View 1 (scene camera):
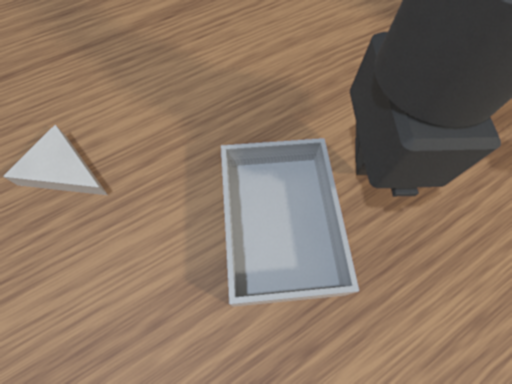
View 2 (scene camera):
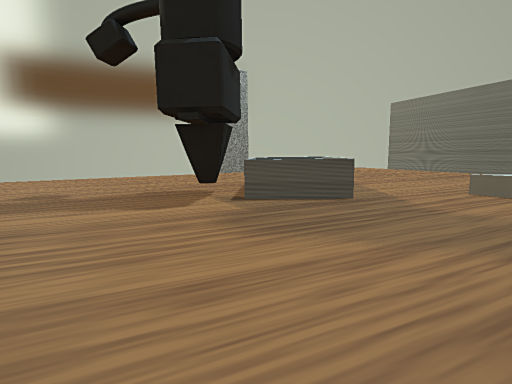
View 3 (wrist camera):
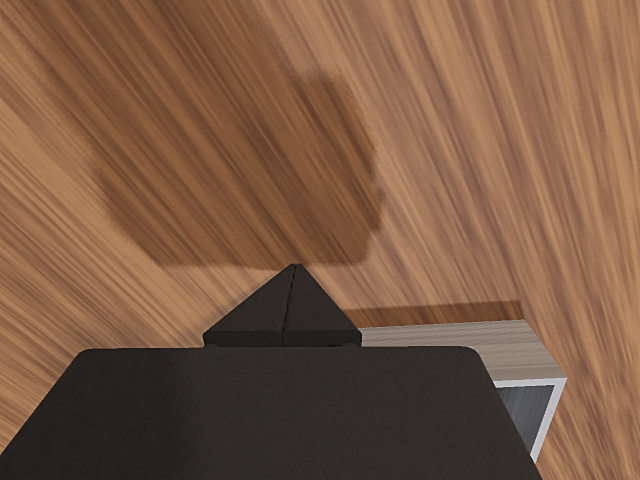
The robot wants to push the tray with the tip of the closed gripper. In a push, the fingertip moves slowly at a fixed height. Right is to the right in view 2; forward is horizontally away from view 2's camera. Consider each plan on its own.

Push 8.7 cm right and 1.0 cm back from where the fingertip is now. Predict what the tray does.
It slides, and turns counterclockwise by about 35° (seen from above).

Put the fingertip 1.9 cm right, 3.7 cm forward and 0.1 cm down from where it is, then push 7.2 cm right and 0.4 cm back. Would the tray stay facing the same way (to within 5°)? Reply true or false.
true

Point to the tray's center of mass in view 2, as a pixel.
(292, 178)

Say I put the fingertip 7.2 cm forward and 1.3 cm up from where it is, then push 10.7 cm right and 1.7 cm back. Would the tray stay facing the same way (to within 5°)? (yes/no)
no

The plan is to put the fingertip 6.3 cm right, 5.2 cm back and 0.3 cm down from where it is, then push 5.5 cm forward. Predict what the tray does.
It slides, and turns clockwise by about 10° (seen from above).

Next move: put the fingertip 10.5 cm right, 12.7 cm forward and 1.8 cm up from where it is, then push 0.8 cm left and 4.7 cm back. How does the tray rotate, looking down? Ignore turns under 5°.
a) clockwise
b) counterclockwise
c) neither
c

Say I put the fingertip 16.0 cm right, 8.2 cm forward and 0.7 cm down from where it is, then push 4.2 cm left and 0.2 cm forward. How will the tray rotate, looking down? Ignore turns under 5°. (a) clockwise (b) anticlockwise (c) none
b

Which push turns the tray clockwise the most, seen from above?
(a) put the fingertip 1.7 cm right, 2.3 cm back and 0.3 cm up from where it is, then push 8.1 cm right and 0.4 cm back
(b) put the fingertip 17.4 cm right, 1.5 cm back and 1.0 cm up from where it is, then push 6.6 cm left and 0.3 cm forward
(b)

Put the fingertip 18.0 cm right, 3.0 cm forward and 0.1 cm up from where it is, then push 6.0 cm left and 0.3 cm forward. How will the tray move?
It slides along with almost no turn.

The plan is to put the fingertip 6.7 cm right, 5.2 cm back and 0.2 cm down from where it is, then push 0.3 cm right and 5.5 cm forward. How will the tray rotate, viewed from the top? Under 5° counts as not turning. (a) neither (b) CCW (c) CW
c

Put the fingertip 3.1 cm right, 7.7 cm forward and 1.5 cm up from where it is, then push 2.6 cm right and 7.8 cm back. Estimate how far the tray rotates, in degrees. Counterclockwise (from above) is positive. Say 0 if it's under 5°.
13

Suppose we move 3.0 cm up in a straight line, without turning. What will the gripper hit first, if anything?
Nothing
